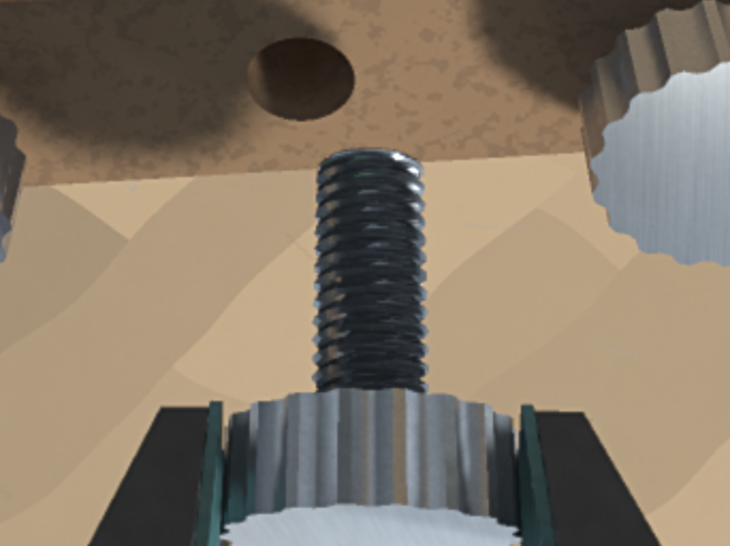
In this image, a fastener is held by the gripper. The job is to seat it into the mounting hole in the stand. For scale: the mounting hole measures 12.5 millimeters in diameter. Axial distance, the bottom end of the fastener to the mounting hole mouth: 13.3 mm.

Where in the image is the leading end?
[370, 167]
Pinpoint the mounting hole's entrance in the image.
[300, 79]
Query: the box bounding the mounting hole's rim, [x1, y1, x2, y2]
[246, 37, 355, 121]
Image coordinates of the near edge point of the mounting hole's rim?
[300, 37]
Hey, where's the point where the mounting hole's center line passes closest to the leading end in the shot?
[298, 161]
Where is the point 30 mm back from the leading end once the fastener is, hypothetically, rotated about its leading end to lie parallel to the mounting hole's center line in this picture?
[374, 395]
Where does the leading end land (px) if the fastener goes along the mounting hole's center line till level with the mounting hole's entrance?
[368, 85]
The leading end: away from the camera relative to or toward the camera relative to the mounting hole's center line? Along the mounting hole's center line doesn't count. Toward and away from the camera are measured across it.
away
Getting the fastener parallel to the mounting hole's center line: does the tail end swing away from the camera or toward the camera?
toward
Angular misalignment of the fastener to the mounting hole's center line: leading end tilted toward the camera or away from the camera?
toward
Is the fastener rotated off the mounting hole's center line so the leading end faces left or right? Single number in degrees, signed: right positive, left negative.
0.3
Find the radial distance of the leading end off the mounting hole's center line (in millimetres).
7.8 mm
